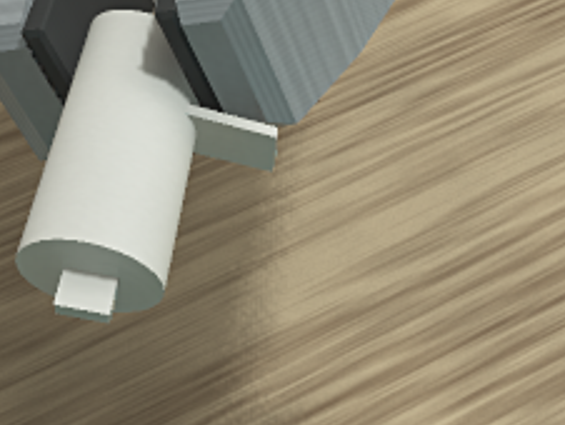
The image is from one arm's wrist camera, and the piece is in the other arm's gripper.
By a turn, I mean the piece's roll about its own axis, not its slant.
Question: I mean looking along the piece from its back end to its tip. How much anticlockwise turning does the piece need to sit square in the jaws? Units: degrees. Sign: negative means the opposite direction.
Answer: -27
